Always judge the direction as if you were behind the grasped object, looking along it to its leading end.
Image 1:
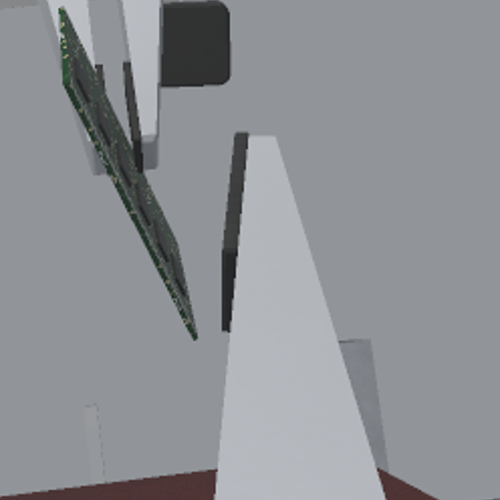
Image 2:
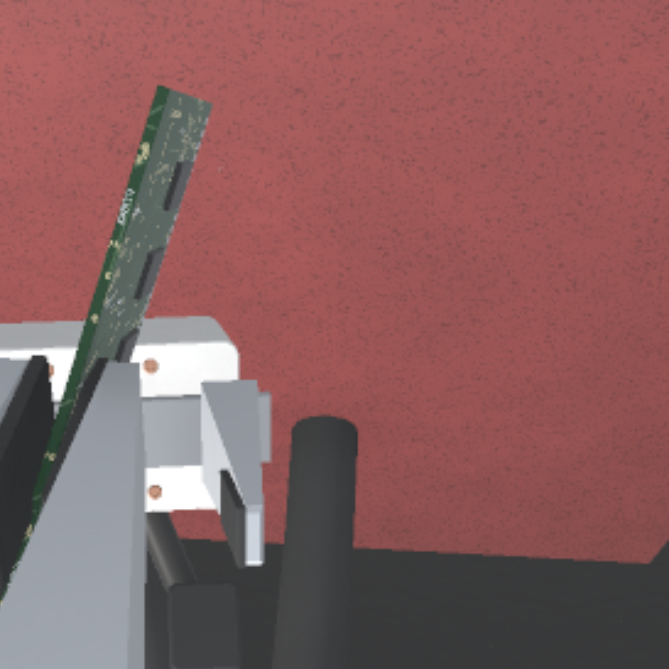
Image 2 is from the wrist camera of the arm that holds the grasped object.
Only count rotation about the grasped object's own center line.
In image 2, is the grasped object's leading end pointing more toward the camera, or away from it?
away

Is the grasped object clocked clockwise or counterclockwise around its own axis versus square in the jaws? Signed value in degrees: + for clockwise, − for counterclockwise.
18.1
